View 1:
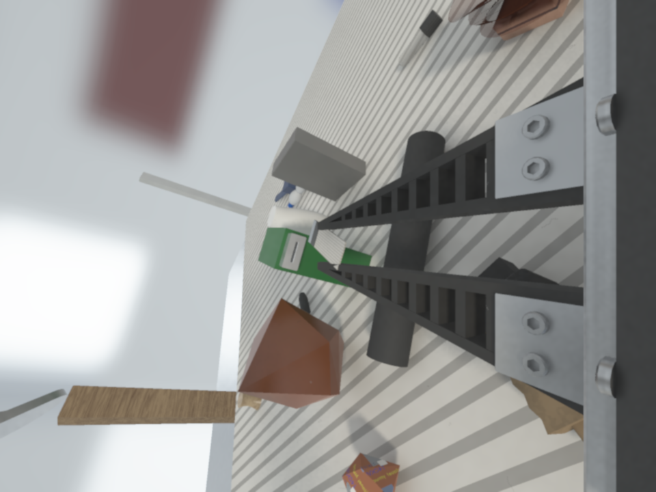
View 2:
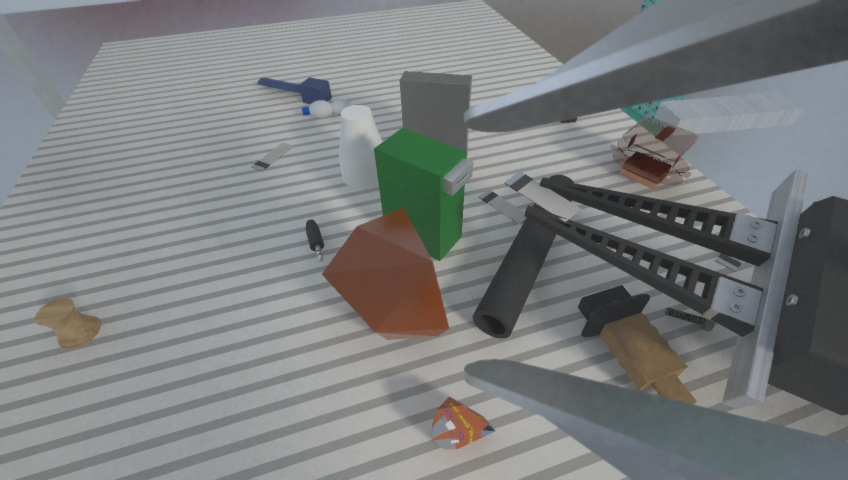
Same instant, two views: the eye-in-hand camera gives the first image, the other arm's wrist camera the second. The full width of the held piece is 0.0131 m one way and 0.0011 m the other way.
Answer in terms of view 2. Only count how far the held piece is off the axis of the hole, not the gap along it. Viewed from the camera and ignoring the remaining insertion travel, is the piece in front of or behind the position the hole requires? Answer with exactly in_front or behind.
behind
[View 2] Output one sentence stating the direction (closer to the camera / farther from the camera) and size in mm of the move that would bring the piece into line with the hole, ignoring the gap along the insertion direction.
Move it 9.4 mm closer to the camera.
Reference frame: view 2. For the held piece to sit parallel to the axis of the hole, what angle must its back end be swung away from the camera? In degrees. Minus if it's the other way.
12
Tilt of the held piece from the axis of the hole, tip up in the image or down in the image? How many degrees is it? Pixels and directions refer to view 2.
Up, 10 deg
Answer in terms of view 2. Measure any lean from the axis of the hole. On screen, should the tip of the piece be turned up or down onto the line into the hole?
down
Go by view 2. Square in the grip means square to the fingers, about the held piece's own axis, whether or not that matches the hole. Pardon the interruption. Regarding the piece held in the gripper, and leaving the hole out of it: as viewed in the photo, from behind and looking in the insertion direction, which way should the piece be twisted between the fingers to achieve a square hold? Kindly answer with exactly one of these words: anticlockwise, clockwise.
anticlockwise
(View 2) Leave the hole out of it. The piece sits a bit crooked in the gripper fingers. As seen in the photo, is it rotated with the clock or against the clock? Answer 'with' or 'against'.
with
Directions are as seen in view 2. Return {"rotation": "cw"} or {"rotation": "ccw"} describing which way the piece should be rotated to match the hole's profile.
{"rotation": "cw"}
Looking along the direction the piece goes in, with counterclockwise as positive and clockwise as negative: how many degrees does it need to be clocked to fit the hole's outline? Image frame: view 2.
-7°
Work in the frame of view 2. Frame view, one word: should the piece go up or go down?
down
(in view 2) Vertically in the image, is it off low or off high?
High
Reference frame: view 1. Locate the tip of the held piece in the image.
(312, 230)
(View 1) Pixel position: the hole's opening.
(294, 252)
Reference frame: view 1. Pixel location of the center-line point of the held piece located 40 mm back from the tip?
(339, 254)
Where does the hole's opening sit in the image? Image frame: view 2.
(462, 178)
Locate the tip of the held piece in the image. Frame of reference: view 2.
(512, 177)
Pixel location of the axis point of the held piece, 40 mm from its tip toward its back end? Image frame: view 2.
(569, 213)
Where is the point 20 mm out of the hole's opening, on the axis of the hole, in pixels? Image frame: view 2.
(493, 191)
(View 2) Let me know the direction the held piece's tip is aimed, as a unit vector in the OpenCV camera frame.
[-0.64, -0.55, 0.53]
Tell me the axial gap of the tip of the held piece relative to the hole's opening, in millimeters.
24.3 mm
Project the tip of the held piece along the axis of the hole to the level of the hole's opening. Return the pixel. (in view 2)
(475, 163)
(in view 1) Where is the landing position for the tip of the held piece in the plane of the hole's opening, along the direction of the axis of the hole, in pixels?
(297, 230)
